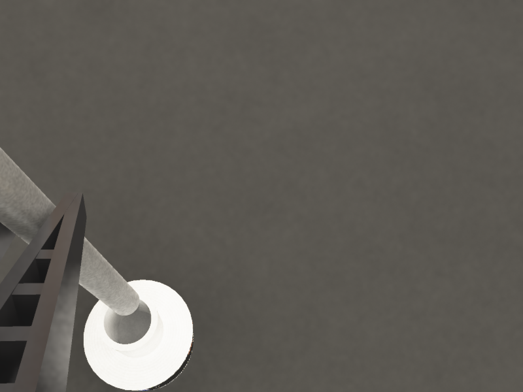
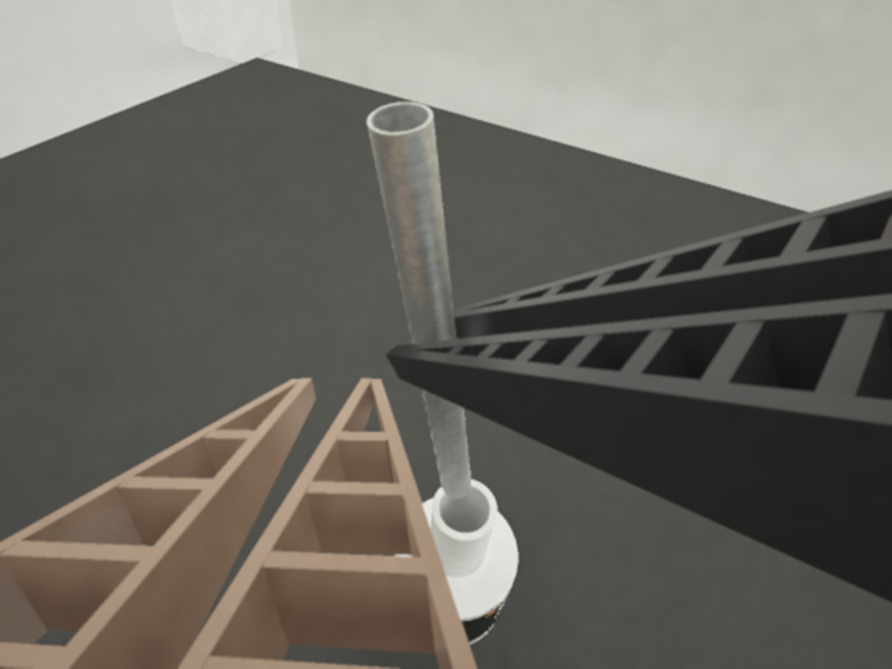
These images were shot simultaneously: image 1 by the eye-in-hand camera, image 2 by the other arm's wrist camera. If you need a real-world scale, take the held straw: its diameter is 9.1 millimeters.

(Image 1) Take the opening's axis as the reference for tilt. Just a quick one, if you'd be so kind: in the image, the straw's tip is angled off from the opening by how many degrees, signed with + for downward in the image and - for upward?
+4°
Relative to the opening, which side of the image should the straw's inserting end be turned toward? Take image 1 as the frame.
Left
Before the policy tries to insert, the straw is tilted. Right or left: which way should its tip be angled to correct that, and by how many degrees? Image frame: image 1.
Left, 8 degrees
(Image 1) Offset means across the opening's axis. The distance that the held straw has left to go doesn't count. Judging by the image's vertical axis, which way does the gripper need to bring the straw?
Down
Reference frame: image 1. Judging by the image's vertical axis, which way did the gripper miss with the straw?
Up
